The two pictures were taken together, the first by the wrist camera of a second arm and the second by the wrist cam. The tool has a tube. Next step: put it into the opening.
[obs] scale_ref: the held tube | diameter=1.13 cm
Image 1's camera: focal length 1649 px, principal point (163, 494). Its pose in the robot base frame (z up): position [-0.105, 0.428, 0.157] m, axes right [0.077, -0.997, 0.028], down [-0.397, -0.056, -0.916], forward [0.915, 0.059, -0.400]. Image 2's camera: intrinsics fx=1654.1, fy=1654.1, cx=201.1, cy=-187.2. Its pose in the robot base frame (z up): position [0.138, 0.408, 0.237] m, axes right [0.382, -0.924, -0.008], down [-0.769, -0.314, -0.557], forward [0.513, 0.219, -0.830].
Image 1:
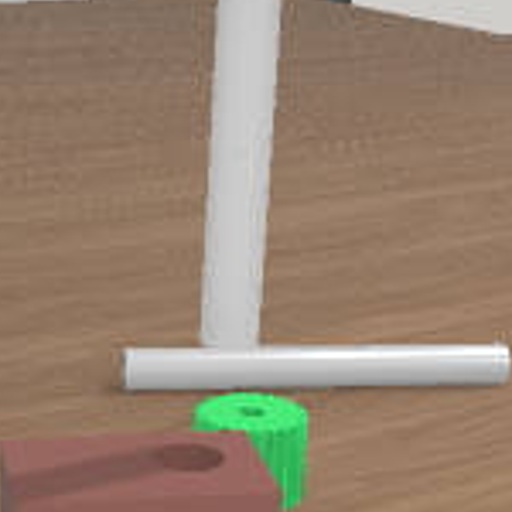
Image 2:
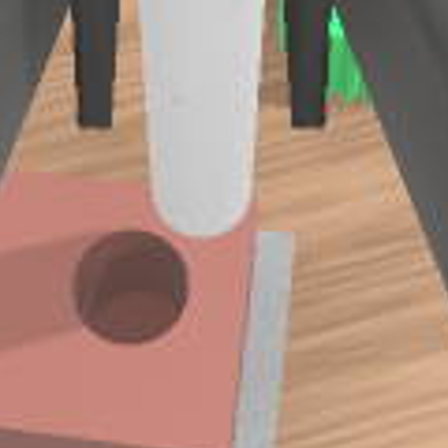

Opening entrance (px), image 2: (130, 286)
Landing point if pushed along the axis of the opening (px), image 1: (224, 445)
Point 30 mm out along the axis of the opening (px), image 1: (193, 310)
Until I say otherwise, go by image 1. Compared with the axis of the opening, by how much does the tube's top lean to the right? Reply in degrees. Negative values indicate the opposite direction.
1
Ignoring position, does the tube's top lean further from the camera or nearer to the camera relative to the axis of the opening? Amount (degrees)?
1° nearer
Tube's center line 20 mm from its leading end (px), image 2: (201, 122)
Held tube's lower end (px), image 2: (201, 189)
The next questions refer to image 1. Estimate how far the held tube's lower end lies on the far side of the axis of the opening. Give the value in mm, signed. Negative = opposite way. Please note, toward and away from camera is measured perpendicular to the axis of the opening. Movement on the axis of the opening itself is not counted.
7.0
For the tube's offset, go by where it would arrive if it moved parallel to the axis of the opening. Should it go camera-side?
Yes.
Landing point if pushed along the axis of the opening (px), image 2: (202, 253)
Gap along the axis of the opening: 21.9 mm
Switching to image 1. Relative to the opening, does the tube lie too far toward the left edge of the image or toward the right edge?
It lies too far toward the right edge.
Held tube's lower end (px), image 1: (228, 341)
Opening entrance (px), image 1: (188, 457)
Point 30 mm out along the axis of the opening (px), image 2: (118, 198)
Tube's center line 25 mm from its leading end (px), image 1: (236, 216)
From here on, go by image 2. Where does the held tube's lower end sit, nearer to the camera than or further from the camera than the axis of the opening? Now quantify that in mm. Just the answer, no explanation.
3.4 mm further
